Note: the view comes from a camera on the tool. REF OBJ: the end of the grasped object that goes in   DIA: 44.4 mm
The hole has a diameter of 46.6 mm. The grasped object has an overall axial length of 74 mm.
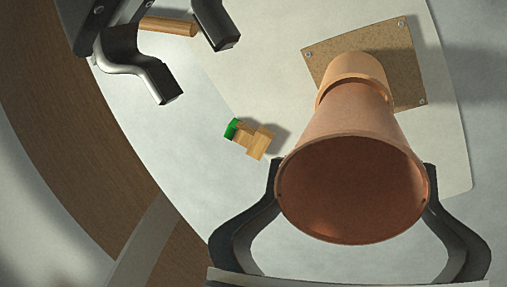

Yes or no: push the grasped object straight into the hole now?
Yes. It's lined up and straight, so push it straight in.
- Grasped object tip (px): (354, 115)
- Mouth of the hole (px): (354, 110)
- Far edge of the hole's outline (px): (353, 140)
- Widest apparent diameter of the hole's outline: 71 px
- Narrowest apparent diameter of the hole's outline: 63 px
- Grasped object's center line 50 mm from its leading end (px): (352, 163)
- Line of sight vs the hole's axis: 26°
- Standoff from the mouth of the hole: 0.63 cm
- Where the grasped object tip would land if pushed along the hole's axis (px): (354, 111)
